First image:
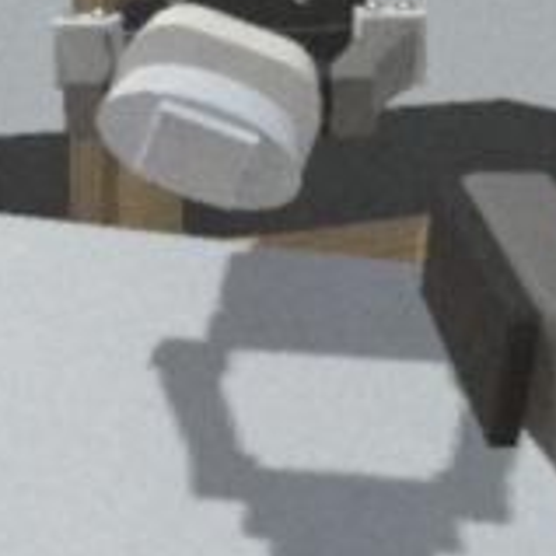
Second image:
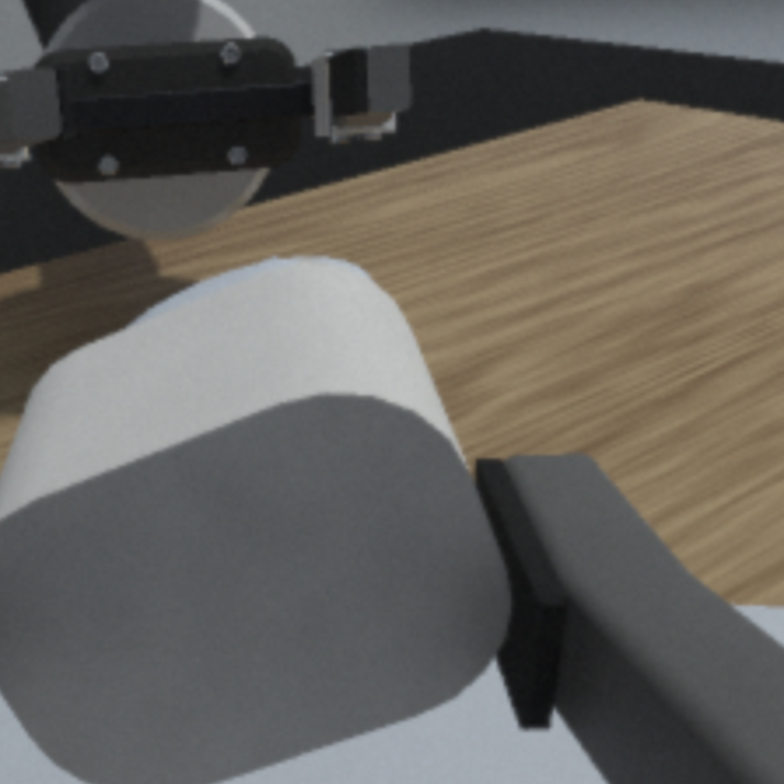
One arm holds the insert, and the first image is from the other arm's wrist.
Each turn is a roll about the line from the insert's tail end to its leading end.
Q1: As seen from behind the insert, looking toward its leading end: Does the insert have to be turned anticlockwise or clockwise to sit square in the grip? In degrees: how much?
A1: 22° clockwise

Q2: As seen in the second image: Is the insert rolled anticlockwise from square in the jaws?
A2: yes

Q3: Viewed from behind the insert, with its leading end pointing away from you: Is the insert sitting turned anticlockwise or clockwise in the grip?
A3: anticlockwise

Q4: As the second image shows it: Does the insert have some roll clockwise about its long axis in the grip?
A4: no
